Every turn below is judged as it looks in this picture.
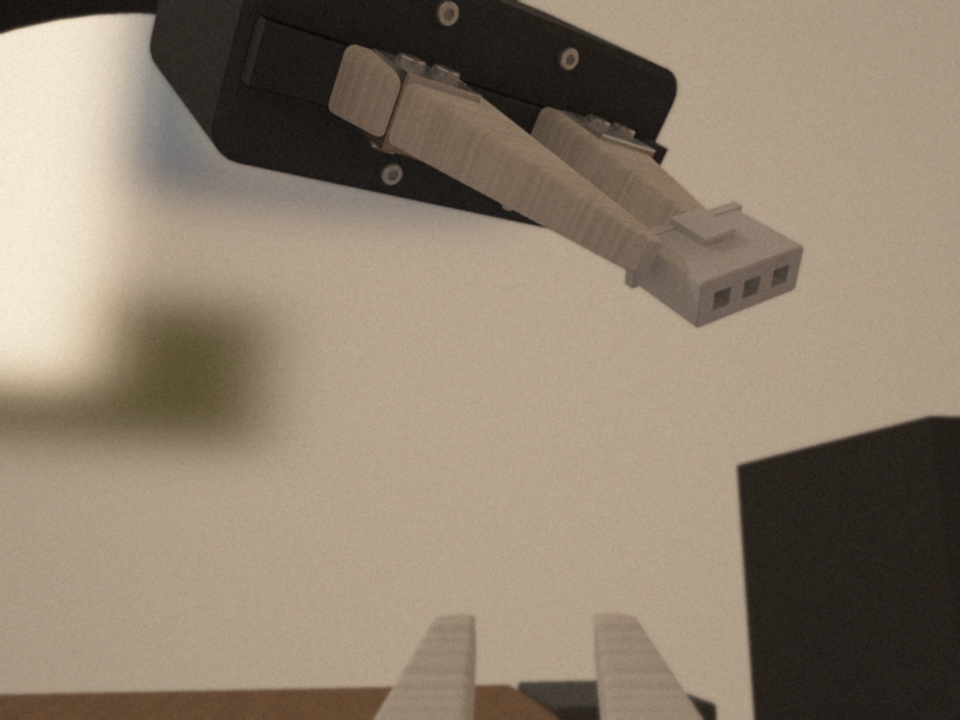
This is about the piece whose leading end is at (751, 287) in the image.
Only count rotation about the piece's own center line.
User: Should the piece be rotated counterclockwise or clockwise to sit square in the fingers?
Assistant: clockwise
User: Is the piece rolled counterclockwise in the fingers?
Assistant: yes
